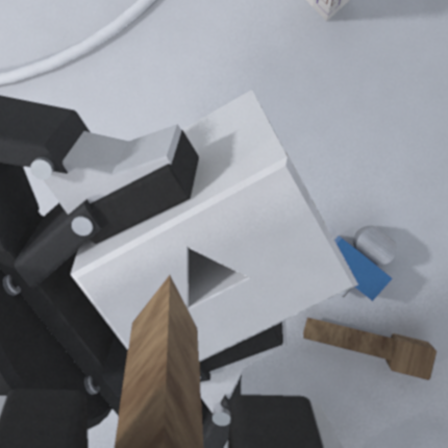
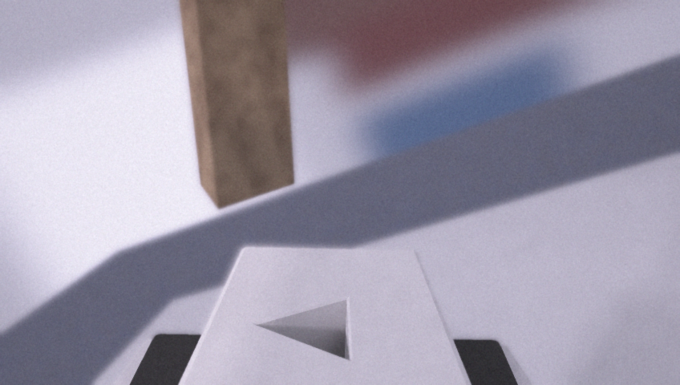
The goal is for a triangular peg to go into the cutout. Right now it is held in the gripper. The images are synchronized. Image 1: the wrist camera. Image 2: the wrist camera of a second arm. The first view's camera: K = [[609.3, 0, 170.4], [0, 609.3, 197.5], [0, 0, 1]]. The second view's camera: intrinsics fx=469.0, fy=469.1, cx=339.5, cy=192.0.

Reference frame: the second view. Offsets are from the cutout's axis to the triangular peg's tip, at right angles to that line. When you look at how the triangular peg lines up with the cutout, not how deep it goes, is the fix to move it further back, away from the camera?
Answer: Yes
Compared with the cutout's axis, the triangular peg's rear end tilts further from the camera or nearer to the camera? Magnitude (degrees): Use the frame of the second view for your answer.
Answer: further, 1.8°
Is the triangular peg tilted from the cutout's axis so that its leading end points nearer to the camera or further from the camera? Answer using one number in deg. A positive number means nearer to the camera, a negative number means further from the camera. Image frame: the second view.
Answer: 1.8
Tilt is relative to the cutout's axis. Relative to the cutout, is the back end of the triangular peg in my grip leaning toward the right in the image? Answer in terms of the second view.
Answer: No
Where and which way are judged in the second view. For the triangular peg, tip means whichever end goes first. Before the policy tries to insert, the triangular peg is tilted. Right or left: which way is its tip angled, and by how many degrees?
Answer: Right, 3.2 degrees
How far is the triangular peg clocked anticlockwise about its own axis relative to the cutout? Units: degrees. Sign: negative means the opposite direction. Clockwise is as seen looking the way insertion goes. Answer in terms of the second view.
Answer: -36.0
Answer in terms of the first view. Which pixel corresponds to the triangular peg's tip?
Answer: (166, 308)
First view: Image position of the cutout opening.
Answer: (208, 278)
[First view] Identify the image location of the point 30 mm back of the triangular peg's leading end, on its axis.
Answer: (161, 422)
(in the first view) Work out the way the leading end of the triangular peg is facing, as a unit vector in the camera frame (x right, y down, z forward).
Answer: [0.02, -0.33, 0.95]
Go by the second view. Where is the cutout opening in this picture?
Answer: (317, 324)
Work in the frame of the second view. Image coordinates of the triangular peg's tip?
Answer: (238, 192)
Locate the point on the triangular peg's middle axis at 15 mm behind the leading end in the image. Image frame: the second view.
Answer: (225, 54)
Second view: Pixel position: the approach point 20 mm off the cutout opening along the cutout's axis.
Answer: (319, 182)
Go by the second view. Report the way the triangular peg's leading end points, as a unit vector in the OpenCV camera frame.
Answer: [0.03, 0.96, 0.27]
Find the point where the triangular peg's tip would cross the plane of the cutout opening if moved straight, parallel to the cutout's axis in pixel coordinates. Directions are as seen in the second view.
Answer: (244, 343)
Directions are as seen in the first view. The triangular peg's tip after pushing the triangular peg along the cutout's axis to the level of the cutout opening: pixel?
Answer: (167, 255)
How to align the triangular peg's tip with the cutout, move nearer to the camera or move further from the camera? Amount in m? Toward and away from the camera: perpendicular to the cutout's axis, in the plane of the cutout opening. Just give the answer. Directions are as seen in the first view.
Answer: further, 0.006 m
